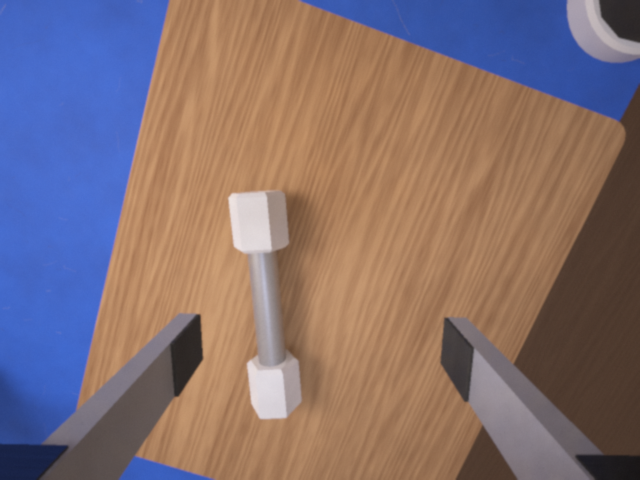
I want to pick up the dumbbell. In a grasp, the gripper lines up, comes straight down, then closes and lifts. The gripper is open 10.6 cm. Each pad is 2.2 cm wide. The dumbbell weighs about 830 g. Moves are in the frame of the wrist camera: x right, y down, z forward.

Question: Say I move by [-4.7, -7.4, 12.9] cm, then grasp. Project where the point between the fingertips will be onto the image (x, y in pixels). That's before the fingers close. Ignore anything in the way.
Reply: [264, 203]

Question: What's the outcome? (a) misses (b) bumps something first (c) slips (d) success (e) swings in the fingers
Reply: e

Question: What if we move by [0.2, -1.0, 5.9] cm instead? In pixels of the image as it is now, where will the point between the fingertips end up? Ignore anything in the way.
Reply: [324, 294]

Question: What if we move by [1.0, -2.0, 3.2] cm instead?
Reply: [339, 283]

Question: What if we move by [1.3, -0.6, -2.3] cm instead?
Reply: [356, 341]

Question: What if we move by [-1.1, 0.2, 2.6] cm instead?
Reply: [300, 327]

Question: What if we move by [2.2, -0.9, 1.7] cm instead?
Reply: [365, 309]

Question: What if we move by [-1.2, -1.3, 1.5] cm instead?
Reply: [296, 301]

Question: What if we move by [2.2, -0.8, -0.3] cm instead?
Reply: [372, 321]

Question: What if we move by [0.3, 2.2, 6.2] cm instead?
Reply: [325, 344]
